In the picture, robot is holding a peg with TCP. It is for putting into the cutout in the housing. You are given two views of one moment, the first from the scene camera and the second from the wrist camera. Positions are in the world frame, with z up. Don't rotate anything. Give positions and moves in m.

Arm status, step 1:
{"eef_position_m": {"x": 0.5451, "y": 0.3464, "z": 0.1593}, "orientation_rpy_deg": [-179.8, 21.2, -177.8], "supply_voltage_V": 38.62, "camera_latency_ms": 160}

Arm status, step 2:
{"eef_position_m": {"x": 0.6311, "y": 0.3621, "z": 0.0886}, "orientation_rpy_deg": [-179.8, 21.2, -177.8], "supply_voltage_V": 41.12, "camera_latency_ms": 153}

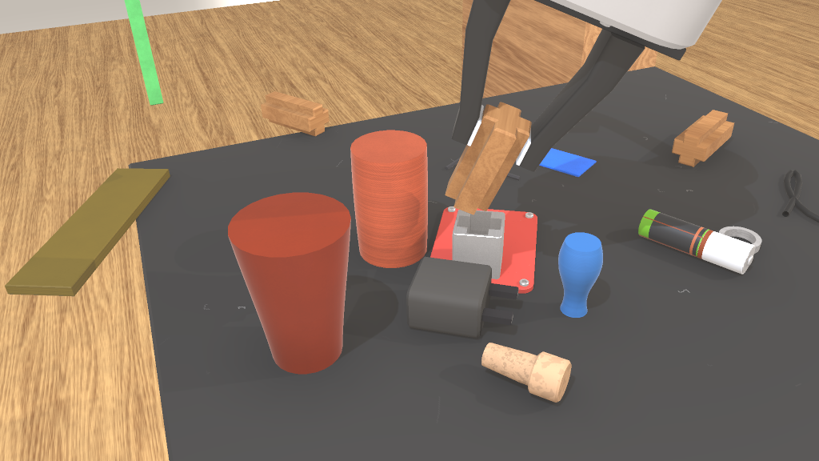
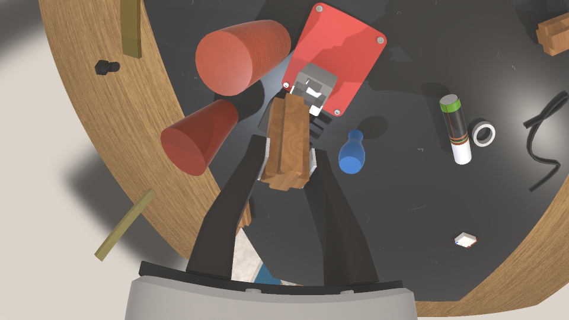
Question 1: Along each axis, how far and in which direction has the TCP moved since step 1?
{"x": 0.0860, "y": 0.0157, "z": -0.0707}
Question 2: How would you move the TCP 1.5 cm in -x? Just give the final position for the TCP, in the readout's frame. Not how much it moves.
{"x": 0.6161, "y": 0.3621, "z": 0.0886}
